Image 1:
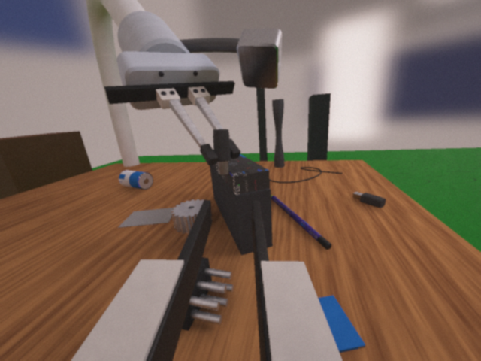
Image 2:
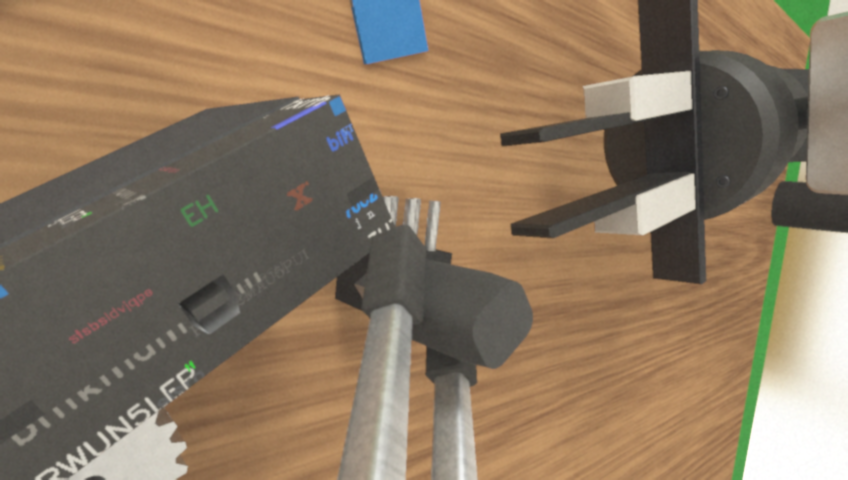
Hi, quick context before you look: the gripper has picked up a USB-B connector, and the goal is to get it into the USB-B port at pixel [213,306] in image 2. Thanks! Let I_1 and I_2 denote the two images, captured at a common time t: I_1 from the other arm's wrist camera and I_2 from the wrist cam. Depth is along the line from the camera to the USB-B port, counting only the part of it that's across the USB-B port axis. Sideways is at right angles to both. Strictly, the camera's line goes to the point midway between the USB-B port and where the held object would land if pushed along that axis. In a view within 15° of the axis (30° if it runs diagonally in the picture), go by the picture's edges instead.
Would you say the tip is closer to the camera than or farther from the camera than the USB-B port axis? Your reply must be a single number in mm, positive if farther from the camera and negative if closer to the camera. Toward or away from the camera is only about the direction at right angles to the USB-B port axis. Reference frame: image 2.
29.2
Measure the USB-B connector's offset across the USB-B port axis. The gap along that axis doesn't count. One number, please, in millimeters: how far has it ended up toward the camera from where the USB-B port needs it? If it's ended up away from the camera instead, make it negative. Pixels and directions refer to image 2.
-29.2 mm
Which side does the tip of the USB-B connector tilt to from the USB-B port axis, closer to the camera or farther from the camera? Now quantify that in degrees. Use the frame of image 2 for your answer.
3° farther
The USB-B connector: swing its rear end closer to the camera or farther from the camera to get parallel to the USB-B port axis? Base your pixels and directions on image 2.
Farther
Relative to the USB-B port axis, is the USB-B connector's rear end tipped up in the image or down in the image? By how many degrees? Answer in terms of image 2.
2° up
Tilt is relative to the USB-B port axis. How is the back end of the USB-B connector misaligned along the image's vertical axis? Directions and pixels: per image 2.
Tilted up
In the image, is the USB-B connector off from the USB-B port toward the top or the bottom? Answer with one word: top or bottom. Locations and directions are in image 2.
top
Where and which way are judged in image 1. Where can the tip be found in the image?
(223, 173)
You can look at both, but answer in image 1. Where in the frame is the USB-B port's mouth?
(233, 163)
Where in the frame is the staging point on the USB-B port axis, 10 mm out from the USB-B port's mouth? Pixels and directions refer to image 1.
(232, 154)
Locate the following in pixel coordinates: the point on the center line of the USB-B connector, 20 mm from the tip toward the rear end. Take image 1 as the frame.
(221, 150)
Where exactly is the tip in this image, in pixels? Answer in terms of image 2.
(374, 285)
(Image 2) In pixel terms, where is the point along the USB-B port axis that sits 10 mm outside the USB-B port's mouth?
(234, 322)
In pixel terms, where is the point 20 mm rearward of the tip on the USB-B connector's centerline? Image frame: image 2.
(435, 303)
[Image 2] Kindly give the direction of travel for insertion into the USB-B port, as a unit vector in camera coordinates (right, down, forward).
[-0.65, -0.15, 0.74]
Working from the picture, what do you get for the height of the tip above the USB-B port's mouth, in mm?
0.4
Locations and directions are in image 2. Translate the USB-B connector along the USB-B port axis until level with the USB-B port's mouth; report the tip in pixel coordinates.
(373, 284)
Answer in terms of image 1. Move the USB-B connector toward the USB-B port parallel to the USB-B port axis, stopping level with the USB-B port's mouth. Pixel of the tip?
(223, 174)
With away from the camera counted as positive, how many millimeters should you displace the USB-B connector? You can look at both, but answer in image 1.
32.2 mm
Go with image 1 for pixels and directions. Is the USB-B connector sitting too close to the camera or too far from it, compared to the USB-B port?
Too close
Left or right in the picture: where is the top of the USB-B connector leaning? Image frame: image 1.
Right
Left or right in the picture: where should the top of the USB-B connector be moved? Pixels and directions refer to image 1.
Left
